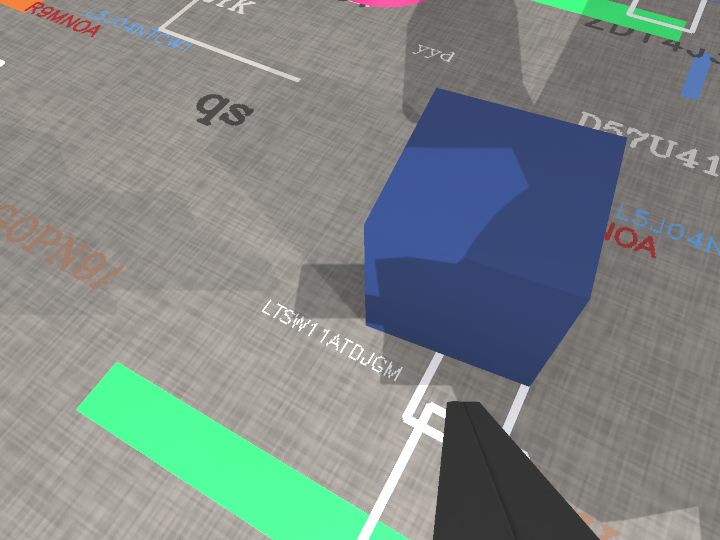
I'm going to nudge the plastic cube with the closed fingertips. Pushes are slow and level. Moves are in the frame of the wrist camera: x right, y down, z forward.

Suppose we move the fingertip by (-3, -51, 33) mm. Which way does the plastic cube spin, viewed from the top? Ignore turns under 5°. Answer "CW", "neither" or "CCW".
CW
